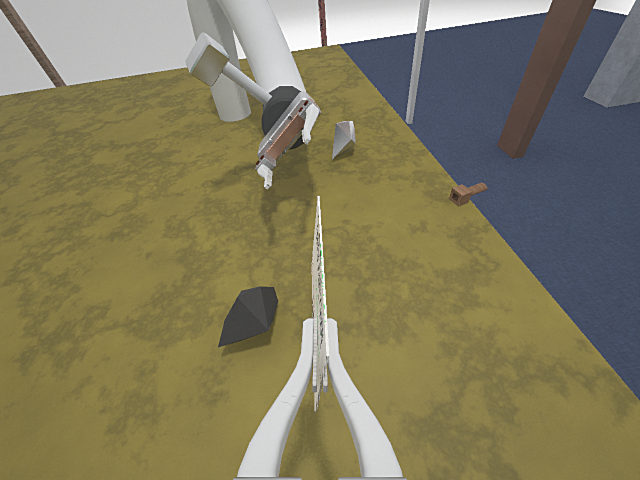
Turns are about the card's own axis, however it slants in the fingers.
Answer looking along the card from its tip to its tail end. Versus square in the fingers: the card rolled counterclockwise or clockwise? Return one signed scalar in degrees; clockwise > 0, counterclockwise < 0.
-5
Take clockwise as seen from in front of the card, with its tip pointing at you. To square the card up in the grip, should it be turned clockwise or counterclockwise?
Clockwise
